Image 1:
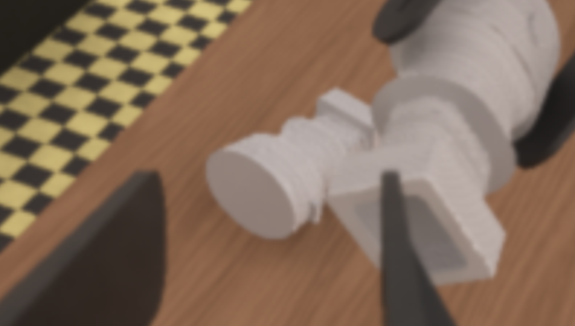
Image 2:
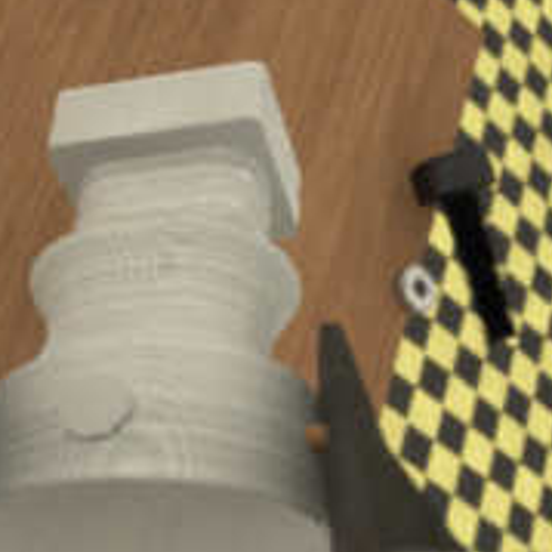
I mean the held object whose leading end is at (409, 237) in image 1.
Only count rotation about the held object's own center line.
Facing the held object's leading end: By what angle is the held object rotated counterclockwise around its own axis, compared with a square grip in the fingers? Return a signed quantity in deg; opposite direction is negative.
-14
